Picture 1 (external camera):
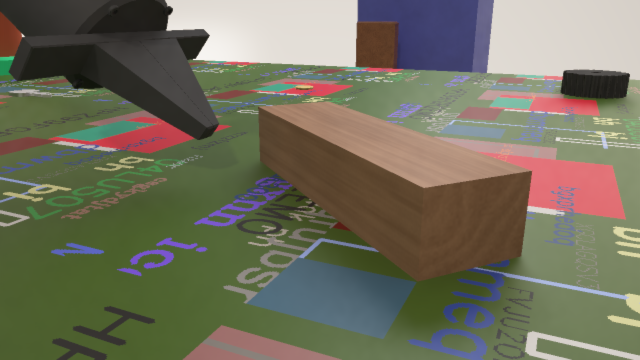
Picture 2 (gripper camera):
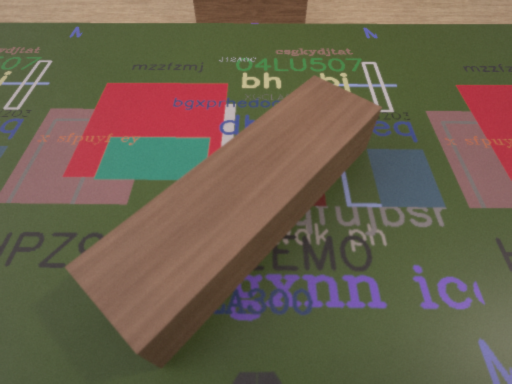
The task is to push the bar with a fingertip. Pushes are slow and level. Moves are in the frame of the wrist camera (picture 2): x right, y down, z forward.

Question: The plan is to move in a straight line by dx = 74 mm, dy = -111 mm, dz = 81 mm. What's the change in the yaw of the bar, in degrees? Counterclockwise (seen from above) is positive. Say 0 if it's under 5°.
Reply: 0
